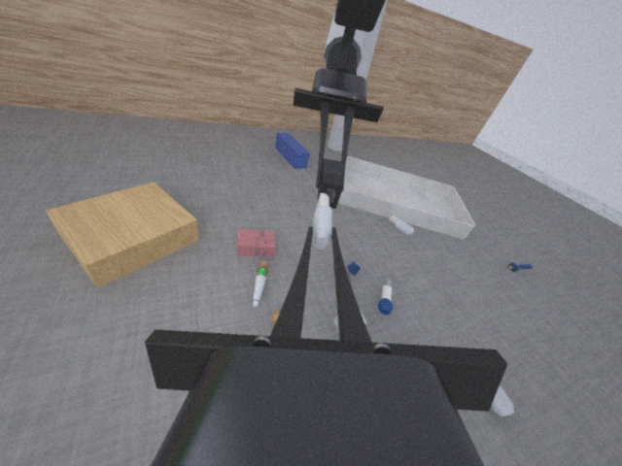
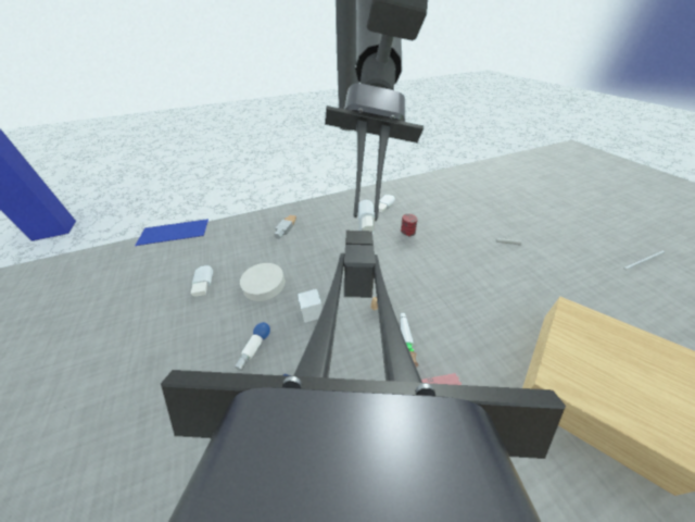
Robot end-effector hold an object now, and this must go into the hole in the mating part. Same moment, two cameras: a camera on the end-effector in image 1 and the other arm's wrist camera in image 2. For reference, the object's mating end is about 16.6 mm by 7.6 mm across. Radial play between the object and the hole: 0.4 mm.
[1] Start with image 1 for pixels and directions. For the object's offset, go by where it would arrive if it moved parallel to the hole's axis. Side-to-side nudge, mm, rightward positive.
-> 6 mm
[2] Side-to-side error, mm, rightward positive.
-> -6 mm
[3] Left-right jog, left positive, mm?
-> -6 mm
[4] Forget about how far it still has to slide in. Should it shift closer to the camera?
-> No
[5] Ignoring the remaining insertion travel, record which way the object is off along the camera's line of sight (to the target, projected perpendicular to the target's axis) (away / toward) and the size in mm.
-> Toward, 5 mm
